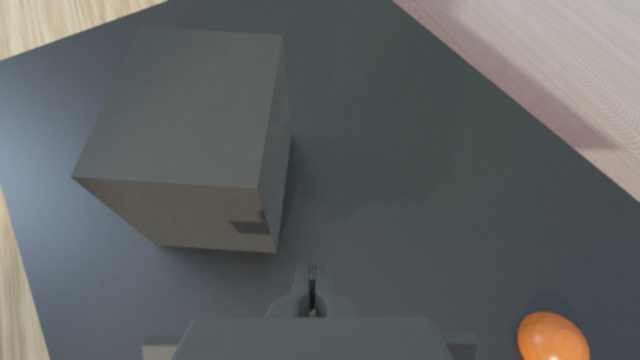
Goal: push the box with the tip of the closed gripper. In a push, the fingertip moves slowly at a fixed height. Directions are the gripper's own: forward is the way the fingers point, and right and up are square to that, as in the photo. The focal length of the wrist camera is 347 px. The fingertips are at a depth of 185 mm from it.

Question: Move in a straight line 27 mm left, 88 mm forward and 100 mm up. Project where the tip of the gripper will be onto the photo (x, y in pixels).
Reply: (275, 91)

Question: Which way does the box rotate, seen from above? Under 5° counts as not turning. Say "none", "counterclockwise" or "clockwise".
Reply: counterclockwise
